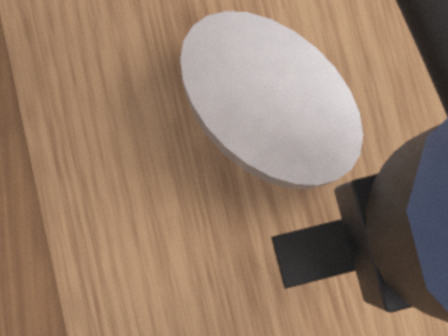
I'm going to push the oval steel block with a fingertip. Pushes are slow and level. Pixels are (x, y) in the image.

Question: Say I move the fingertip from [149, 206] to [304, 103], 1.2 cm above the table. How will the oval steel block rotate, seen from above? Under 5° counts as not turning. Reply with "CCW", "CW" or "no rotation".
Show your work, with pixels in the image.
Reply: In the image, it goes mostly right.
The center of mass is at [268, 103].
The push's line passes below the center of mass.
Pushing right, below the center of mass, turns it counterclockwise.
Answer: CCW
